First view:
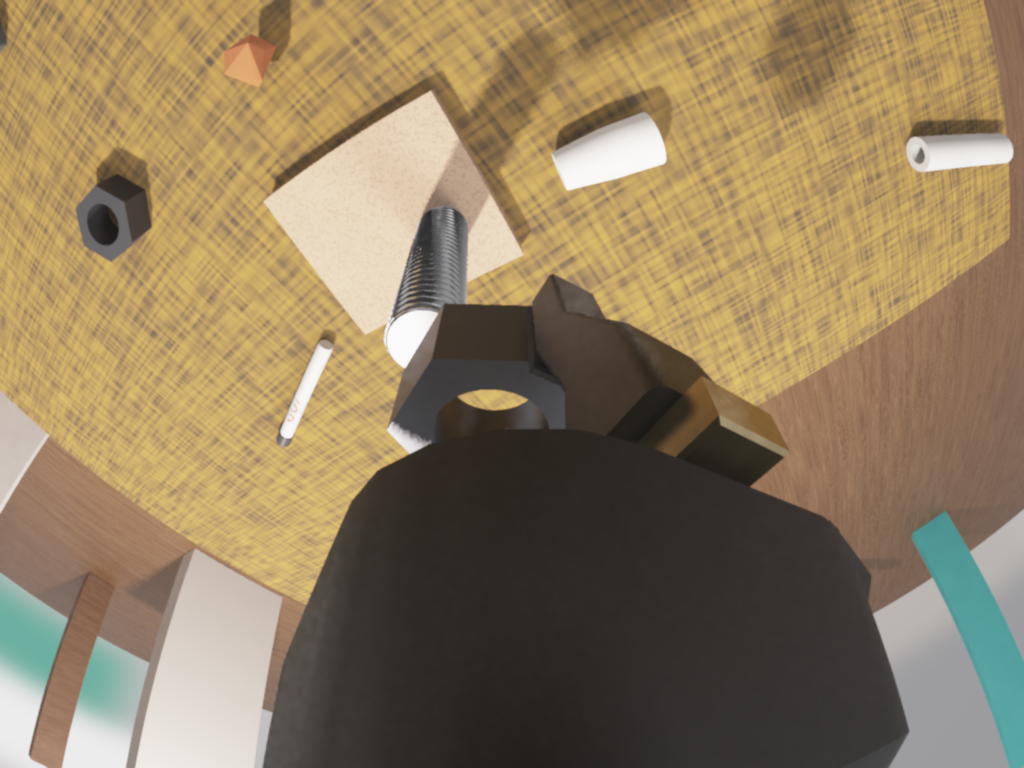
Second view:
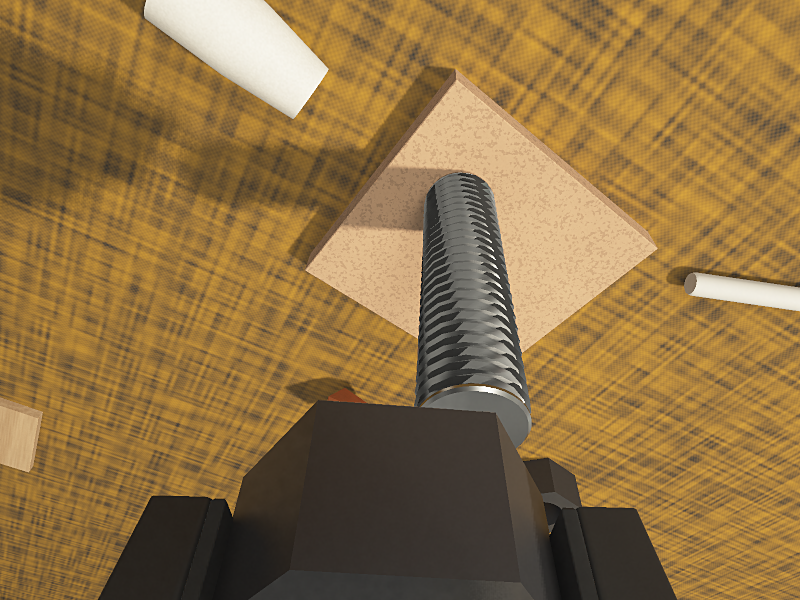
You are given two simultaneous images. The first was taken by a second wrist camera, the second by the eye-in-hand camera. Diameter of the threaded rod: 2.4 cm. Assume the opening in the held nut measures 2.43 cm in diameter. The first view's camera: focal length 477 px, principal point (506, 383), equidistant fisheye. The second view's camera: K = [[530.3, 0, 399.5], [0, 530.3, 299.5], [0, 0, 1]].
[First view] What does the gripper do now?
Swing the held nut's rear end 4 degrees right, pivoting on its leading end. Move the held nut 18.5 mm left and 7.8 mm to the far side. Then push it straight on.
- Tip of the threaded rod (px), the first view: (424, 343)
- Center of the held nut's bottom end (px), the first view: (493, 373)
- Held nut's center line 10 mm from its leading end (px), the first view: (492, 400)
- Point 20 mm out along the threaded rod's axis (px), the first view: (418, 387)
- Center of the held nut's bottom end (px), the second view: (394, 485)
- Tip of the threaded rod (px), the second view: (472, 428)
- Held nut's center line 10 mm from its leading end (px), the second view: (392, 553)
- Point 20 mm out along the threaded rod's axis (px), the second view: (478, 524)
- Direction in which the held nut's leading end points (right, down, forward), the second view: [0.02, -0.66, 0.75]
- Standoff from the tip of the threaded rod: 22.8 mm
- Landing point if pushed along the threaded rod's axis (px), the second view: (403, 373)
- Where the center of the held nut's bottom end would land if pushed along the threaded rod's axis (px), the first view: (490, 323)
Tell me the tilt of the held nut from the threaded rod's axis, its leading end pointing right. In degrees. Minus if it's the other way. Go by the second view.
-2
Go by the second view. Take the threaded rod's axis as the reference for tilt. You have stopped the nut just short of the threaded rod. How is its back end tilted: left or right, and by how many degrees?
Right, 2°
